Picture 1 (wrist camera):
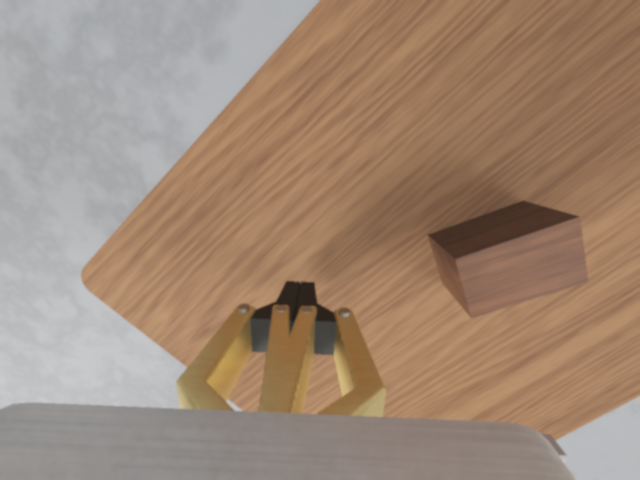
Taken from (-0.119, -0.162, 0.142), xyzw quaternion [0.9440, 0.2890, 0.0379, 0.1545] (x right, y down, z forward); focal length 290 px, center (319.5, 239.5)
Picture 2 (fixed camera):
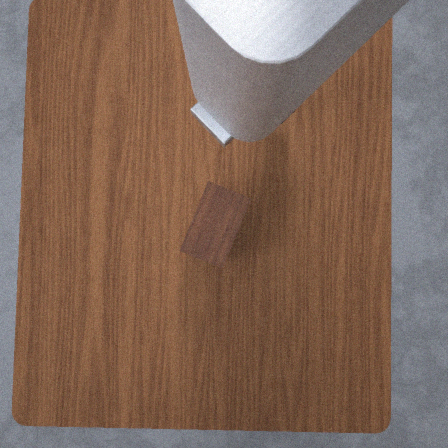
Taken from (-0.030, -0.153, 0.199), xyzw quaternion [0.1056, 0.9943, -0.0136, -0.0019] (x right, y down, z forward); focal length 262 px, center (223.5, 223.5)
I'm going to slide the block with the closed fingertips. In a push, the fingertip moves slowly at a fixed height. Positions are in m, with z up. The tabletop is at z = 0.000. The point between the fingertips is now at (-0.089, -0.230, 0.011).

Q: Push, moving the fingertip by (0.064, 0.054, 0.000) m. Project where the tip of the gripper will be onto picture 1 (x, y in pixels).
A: (466, 280)

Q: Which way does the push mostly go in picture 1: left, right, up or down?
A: right

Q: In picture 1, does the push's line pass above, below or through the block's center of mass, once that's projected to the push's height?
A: Below it

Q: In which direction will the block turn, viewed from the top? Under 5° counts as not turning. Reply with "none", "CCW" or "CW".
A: CCW

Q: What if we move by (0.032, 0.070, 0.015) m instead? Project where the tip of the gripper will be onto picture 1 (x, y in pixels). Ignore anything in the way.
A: (451, 228)

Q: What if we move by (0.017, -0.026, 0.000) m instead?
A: (300, 345)
